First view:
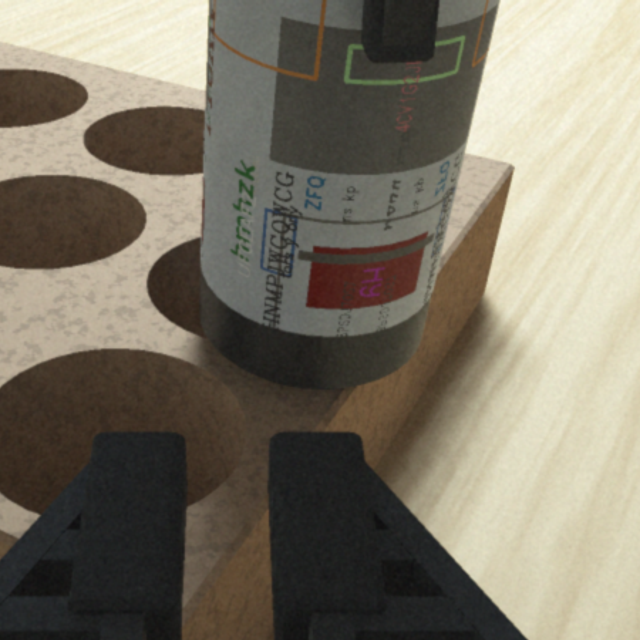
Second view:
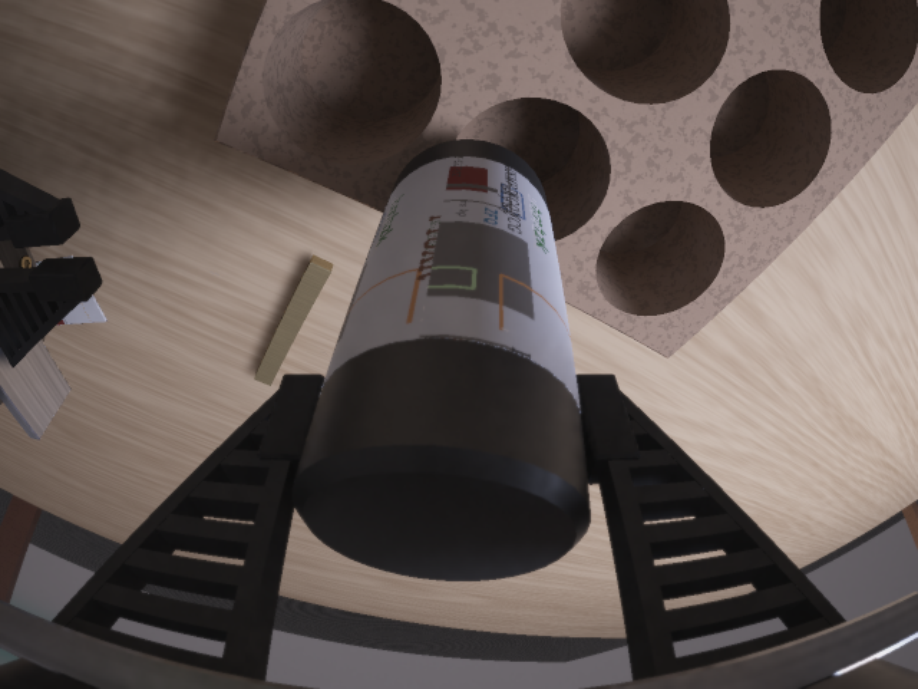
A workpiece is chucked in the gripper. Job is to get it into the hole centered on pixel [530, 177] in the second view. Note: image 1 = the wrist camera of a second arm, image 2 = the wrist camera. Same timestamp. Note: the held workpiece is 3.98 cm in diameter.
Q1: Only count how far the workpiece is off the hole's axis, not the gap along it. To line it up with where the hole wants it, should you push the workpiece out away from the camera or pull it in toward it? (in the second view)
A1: Pull in
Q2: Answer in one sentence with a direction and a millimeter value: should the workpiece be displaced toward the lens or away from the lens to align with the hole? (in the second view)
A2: It should be displaced 5.1 mm toward the lens.
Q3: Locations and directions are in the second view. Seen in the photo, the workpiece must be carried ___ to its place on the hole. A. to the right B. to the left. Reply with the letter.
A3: A
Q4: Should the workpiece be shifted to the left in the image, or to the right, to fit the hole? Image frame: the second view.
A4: It should be shifted to the right.
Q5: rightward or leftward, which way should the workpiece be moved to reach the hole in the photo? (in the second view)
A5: rightward
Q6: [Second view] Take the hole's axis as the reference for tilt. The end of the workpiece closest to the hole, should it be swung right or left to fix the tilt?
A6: It should be swung left.
